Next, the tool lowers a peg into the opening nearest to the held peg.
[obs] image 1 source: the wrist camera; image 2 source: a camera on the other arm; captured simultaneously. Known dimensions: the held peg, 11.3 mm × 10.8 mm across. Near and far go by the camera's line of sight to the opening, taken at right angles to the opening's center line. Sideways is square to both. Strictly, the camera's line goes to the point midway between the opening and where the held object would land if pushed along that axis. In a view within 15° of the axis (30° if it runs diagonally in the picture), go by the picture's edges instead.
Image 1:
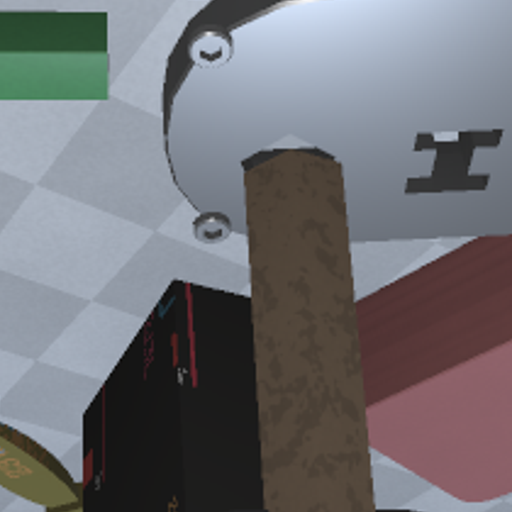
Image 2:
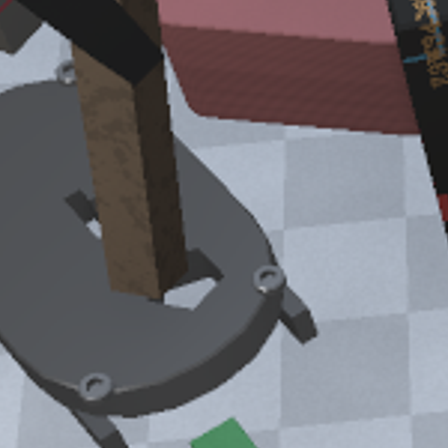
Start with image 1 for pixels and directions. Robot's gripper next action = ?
Swing the peg's rear end 3° to the right and 13° nearer to the camera, pivoting on its tip. Roll it 7° clockwise, as seen from its rear end. Shift the peg 1 mm to the left and 4 mm further from the camera. Then push it straight in.
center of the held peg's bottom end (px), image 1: (293, 176)
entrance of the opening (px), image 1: (287, 170)
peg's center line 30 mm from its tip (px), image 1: (312, 420)
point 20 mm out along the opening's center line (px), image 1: (304, 300)
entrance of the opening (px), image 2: (182, 279)
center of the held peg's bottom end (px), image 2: (145, 272)
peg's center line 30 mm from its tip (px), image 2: (121, 101)
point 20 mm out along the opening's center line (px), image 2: (139, 184)
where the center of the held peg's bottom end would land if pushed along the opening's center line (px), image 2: (156, 295)
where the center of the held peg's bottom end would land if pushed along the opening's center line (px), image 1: (288, 143)
